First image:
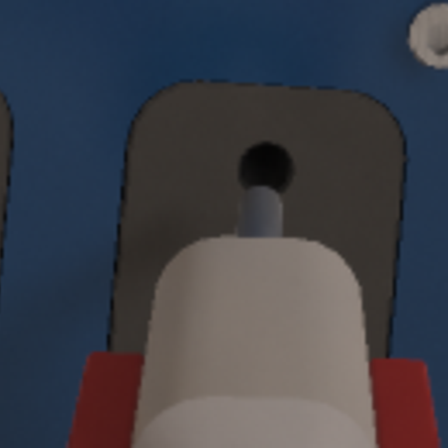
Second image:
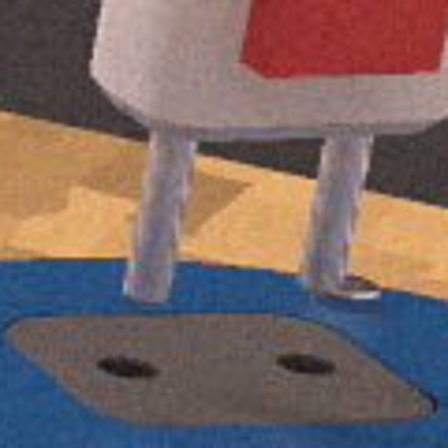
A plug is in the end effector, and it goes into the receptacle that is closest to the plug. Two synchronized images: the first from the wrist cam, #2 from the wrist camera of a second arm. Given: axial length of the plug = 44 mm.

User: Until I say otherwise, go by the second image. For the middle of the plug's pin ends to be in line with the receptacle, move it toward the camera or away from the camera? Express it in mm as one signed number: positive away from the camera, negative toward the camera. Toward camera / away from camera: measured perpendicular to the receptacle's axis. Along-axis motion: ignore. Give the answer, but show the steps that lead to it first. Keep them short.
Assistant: The second image: tip at (232, 292), receptacle at (217, 366)
The first image: tip at (257, 303), receptacle at (257, 262)
Let g be the gap along the axis, d the offset away from the second image's camera, and s the offset to the right in the second image
s ≈ 0.2 mm
In the second image it looks 7.0 mm out along the axis: 0.95 g + 0.32 d = 7.0
In the first image it looks -0.3 mm across the axis (right is positive): 0.75 d - 0.66 s = -0.3
Solving: g = 7.4 mm, d = -0.2 mm
Answer: 0.2
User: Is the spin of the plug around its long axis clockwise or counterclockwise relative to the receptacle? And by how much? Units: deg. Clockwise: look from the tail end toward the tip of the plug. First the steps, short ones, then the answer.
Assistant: Across its tip, its midline runs from (125, 298) to (336, 286)
Matched to the receptacle, that would run from (121, 295) to (341, 289)
So it's rolled about 4° counterclockwise
Answer: Counterclockwise, 4°
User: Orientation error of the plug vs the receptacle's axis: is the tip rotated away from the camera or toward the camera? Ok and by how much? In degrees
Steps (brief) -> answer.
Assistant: Tip at (232, 292)
20 mm back along its center line: (272, 91)
If it were straight, that would be at (268, 87)
The difference has a component of 3.4 px toward the camera
At about 2.74 px/mm, that's 3.4 / 2.74 = 1.2 mm
Its tail end leans asin(1.2 / 20) = 3° that way, so its tip points away from the camera
Answer: Away, 3°
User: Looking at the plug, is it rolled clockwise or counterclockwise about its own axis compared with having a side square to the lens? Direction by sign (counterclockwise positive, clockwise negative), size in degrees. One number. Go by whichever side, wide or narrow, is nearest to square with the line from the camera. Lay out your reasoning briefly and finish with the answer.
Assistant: Across its tip, its midline runs from (125, 298) to (336, 286)
Square to the camera, that would run from (110, 269) to (356, 316)
So it's rolled about 35° counterclockwise
Answer: 35
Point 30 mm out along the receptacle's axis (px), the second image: (271, 59)
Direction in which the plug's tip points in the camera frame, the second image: [-0.12, 0.90, 0.42]
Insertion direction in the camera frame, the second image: [-0.11, 0.93, 0.36]
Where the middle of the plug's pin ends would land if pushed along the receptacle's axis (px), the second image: (219, 367)
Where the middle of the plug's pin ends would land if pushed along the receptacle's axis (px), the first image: (254, 262)
